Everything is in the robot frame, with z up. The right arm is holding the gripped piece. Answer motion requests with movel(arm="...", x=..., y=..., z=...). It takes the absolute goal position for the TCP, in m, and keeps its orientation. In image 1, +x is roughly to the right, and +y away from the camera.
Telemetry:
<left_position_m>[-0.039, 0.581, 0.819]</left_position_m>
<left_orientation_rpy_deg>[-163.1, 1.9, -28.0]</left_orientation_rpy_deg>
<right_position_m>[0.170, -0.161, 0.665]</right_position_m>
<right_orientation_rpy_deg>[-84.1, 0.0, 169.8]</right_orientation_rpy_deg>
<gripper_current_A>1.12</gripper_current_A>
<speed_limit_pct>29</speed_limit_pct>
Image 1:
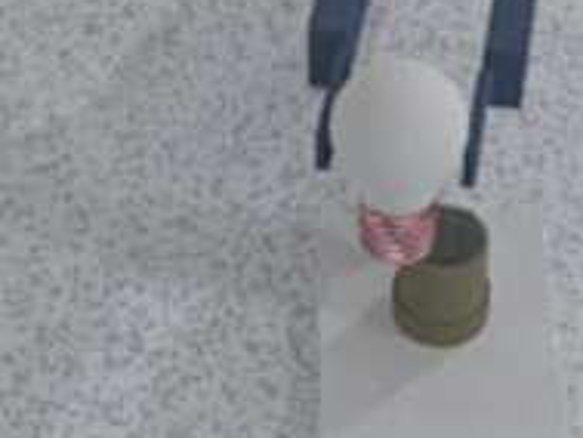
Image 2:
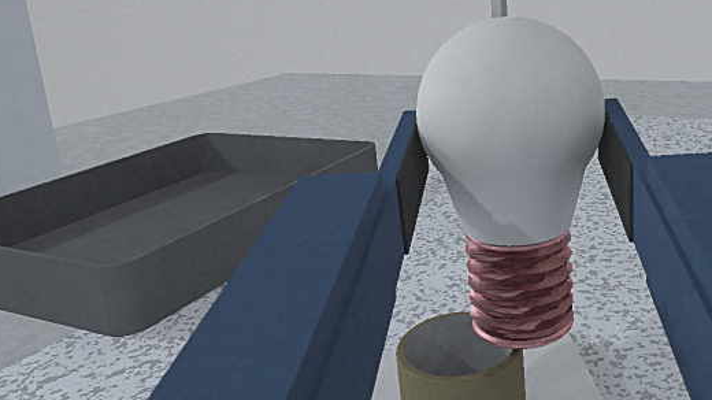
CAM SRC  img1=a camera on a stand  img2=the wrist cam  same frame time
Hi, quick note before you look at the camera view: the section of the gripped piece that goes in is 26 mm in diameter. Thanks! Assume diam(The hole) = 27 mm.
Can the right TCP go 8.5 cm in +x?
movel(arm="right", x=0.255, y=-0.161, z=0.665)
